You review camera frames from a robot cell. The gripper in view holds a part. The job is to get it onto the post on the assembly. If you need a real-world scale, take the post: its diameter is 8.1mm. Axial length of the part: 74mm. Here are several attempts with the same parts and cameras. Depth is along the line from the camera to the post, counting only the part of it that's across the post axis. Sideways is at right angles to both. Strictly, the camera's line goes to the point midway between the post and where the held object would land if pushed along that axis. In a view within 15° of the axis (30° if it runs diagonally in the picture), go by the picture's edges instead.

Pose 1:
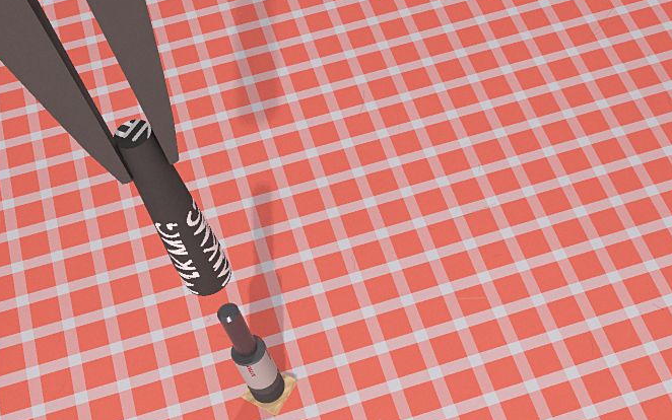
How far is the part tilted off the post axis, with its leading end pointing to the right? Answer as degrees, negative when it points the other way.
0
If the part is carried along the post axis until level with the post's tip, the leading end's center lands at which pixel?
(227, 310)
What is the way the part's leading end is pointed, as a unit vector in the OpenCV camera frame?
[0.16, 0.58, 0.80]

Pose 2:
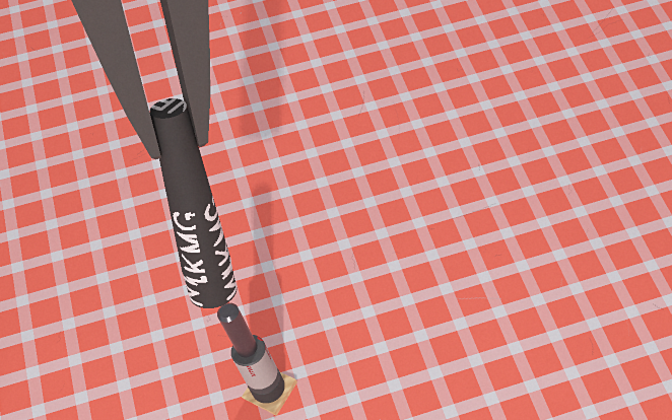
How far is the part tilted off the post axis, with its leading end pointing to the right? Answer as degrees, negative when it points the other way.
-11
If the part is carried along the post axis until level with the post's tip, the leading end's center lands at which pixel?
(228, 320)
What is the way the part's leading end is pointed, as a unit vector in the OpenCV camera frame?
[0.08, 0.77, 0.63]

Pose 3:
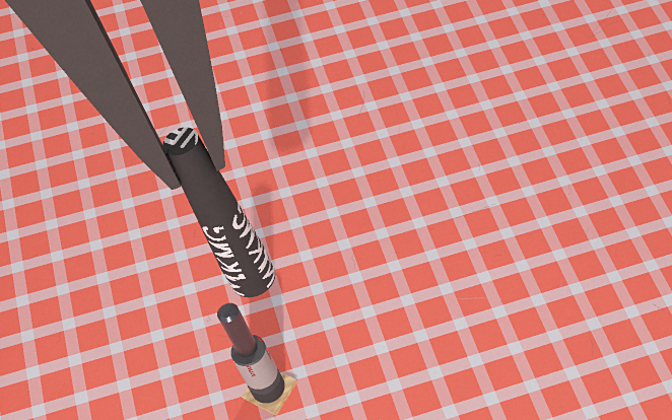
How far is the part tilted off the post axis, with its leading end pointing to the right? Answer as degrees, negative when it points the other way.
2
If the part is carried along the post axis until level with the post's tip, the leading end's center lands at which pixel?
(260, 293)
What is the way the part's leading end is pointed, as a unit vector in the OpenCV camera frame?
[0.20, 0.58, 0.79]
